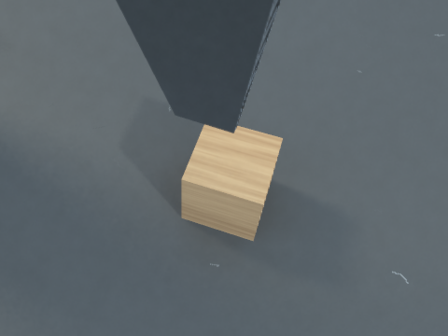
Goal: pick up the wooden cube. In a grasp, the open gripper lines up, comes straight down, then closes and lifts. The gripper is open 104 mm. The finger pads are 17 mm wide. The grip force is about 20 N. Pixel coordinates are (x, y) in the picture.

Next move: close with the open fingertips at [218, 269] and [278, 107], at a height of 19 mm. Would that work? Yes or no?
Yes
